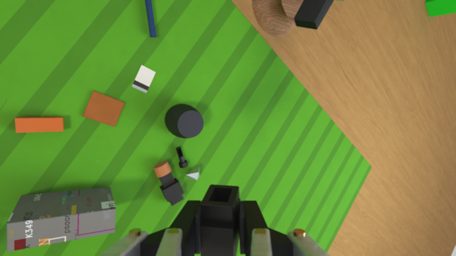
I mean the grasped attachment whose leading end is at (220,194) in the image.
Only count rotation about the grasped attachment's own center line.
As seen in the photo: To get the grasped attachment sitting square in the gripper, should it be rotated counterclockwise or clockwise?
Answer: Counterclockwise
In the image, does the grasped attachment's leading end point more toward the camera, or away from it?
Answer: Toward
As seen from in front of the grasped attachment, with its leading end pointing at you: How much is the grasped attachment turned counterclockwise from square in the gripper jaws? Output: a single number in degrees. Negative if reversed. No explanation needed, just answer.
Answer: -9
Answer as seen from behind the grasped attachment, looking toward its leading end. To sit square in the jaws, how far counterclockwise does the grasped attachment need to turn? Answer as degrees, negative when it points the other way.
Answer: -9
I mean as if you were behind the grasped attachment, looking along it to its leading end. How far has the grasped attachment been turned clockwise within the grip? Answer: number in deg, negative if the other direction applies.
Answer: -9
